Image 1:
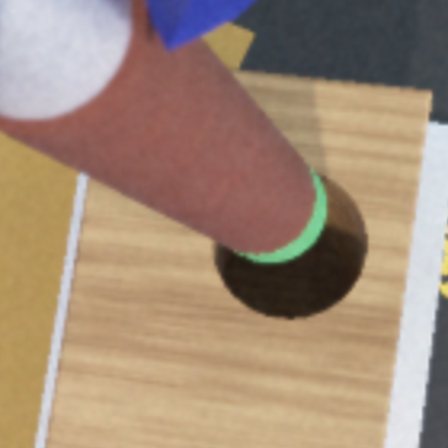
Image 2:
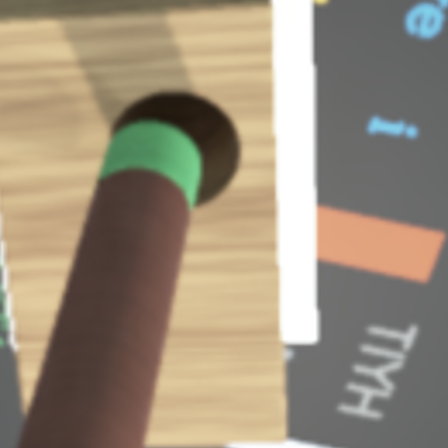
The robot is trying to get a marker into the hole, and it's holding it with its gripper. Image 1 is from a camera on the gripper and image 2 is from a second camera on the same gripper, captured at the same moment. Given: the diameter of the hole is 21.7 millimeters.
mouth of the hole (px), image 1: [289, 243]
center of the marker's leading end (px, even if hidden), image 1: [271, 208]
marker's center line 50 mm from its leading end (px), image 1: [203, 154]
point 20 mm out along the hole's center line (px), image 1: [292, 212]
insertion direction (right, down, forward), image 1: [0.16, 0.14, 0.98]
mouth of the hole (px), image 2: [173, 152]
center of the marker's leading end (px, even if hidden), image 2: [153, 159]
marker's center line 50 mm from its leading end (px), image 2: [98, 379]
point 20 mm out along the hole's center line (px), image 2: [172, 212]
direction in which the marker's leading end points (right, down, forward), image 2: [0.22, -0.58, 0.79]
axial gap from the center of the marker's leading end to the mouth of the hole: 8 mm
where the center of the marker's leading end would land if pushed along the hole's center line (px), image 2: [154, 136]
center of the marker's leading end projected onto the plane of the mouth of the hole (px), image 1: [271, 220]
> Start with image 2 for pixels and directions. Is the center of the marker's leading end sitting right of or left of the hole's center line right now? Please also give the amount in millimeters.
left, 3 mm
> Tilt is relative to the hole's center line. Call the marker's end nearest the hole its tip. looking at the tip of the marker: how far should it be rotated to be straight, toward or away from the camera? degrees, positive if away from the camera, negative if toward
+8°
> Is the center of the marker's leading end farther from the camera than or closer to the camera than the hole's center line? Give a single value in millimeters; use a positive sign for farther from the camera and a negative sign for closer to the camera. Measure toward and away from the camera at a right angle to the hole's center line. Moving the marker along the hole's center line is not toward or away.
-3
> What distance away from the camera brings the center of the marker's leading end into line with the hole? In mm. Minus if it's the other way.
3
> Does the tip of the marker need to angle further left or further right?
Further left
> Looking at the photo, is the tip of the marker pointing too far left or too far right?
It's pointing too far right.
